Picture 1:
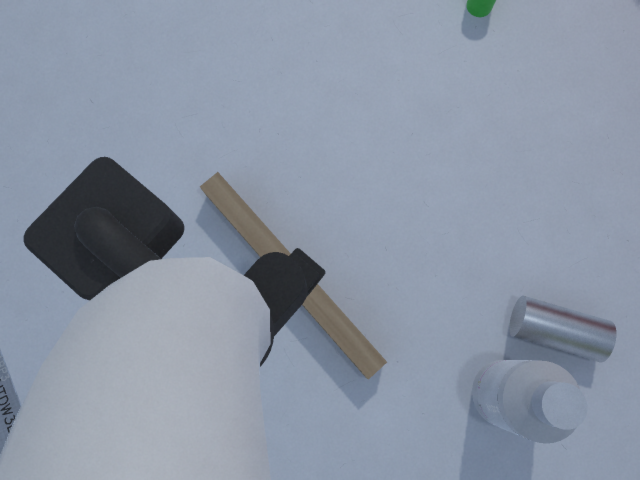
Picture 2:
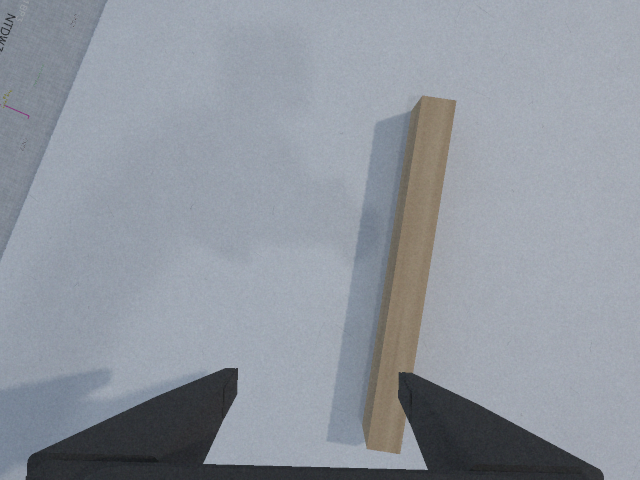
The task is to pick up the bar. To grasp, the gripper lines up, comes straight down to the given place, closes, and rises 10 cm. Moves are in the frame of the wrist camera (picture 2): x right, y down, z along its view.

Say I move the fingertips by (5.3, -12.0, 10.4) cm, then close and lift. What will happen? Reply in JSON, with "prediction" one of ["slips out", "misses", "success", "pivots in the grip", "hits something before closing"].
{"prediction": "success"}

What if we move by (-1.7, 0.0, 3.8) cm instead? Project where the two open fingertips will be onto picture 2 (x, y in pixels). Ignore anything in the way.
(218, 350) and (343, 353)
